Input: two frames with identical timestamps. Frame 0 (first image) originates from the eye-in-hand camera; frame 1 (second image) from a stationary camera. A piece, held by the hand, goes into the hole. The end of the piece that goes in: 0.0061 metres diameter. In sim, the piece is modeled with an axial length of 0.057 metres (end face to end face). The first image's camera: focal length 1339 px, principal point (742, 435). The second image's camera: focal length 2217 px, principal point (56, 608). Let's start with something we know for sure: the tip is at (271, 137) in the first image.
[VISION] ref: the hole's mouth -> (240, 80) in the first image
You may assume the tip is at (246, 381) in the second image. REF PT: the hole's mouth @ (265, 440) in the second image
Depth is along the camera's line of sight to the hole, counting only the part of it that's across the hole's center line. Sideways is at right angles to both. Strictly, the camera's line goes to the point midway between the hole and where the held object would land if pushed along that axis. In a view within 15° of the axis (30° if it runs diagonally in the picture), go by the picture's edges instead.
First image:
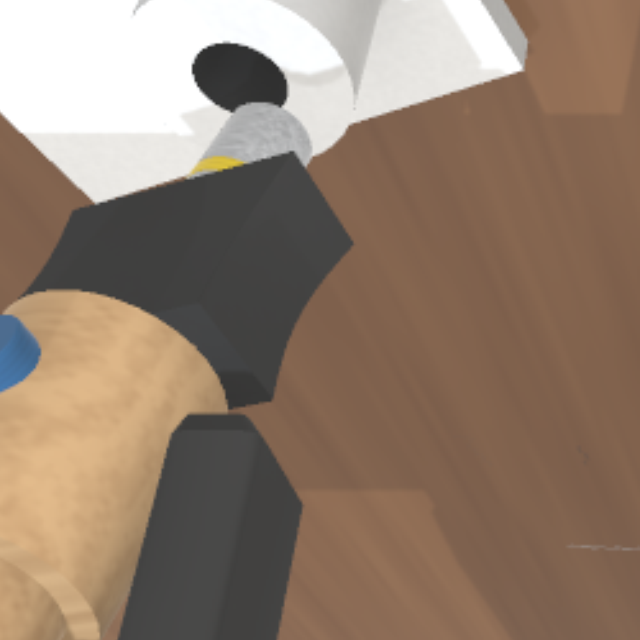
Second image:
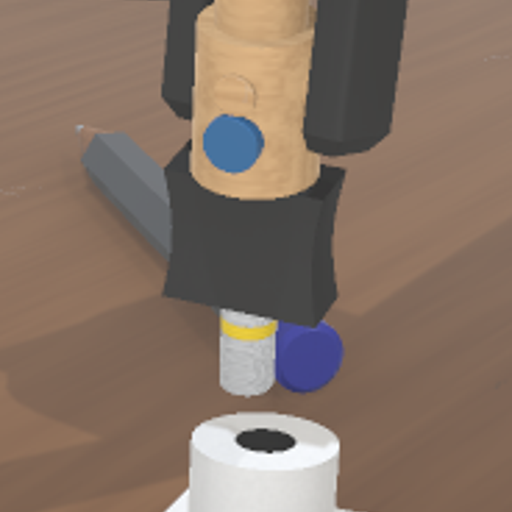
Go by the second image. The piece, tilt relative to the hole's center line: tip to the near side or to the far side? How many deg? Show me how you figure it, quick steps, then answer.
If it were straight, the piece would be seen about 69° from end-on
It's seen about 58° from end-on
Its tail end leans 69 - 58 = 11° to the near side, so its tip points to the far side
Final answer: far side, 11°
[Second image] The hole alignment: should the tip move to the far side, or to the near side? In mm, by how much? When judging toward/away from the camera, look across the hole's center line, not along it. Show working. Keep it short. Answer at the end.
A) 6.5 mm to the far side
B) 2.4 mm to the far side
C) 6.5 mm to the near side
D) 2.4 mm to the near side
The second image: tip at (246, 381), hole at (265, 440)
The first image: tip at (271, 137), hole at (240, 80)
Let g be the gap along the axis, d the offset away from the second image's camera, and s the offset to the right in the second image
s ≈ -2.6 mm
In the second image it looks 6.4 mm out along the axis: 0.92 g + 0.38 d = 6.4
In the first image it looks 3.2 mm across the axis (right is positive): 0.93 d - 0.37 s = 3.2
Solving: g = 6.0 mm, d = 2.4 mm
Final answer: D
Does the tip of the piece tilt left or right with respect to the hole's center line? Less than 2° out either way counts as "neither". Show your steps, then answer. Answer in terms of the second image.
Tip at (246, 381)
30 mm back along its center line: (256, 135)
If it were straight, that would be at (262, 116)
The difference has a component of 4.7 px left
At about 9.59 px/mm, that's 4.7 / 9.59 = 0.5 mm
Its tail end leans asin(0.5 / 30) = 1° that way, so its tip points right
Final answer: neither
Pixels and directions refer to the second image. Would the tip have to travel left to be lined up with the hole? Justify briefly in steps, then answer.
Tip at (246, 381), hole at (265, 440)
Gap along the axis ≈ 6.0 mm
Pushed straight in, it lands at (243, 431)
Its miss has a component of 22.9 px left
Scale that way ≈ 8.91 px/mm
Offset = 22.9 / 8.91 = 2.6 mm
Final answer: no
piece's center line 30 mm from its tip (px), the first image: (83, 425)
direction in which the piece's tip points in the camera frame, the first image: [0.11, -0.70, 0.71]
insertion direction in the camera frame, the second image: [-0.02, 0.89, 0.46]
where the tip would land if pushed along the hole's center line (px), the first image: (288, 83)
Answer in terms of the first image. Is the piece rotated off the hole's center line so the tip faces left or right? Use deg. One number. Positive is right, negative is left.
+10
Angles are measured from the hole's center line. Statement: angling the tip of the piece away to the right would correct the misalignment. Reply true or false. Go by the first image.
false
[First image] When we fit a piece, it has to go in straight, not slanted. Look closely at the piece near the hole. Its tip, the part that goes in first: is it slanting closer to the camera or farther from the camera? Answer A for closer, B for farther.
B
